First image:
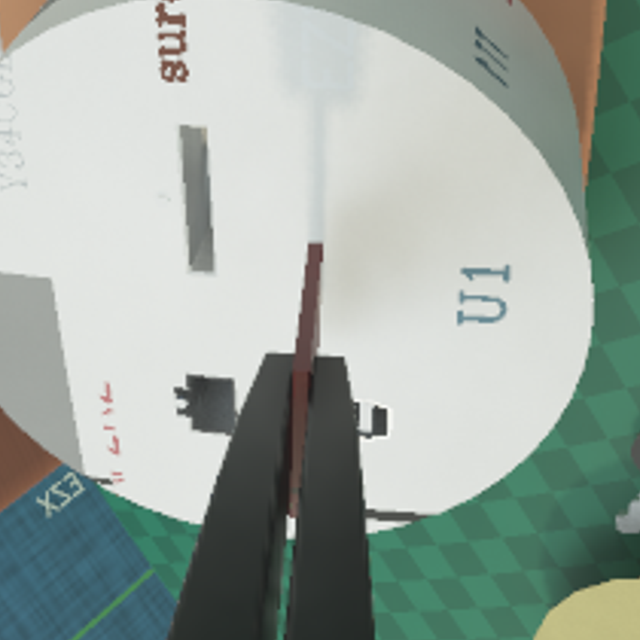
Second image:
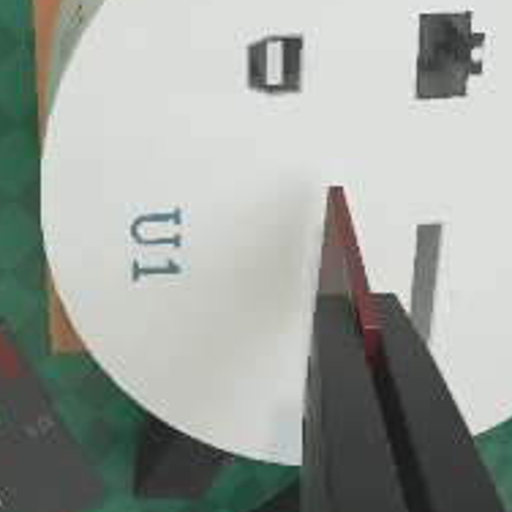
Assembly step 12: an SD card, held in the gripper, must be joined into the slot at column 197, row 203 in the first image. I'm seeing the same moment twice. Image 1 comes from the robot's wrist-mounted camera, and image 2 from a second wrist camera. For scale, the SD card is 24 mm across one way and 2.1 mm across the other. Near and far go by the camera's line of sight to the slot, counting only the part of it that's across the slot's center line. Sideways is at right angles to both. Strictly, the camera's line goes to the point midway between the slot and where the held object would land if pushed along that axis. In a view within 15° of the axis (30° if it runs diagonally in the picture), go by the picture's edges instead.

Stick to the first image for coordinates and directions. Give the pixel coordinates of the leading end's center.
(313, 312)
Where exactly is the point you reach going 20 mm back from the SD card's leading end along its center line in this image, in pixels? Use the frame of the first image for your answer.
(304, 392)
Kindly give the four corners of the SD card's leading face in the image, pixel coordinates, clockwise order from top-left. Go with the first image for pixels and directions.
(308, 241), (323, 242), (318, 379), (304, 378)
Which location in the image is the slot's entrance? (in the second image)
(423, 296)
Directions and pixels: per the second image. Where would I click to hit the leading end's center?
(327, 255)
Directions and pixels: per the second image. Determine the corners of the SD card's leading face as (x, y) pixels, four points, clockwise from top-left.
(327, 186), (342, 185), (326, 319), (312, 319)
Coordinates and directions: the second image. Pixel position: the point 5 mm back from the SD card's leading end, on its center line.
(331, 275)
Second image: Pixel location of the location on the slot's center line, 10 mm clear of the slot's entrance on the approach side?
(442, 329)
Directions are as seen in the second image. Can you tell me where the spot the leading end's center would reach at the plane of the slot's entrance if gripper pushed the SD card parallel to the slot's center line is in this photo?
(317, 234)
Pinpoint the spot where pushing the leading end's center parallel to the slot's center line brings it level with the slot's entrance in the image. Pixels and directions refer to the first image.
(319, 284)
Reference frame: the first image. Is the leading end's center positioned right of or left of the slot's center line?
Right
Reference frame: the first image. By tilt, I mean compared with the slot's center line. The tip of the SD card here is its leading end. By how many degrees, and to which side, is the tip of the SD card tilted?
3° to the left
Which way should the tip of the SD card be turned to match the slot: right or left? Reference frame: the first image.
Right
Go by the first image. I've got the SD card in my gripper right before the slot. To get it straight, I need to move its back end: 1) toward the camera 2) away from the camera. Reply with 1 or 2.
2
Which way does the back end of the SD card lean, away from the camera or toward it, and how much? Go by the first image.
Toward the camera, 7 degrees.
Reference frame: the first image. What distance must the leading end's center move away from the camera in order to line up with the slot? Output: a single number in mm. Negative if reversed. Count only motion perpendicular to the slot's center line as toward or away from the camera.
-8
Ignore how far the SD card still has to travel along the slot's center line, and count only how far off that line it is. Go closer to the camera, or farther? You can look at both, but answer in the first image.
Closer.
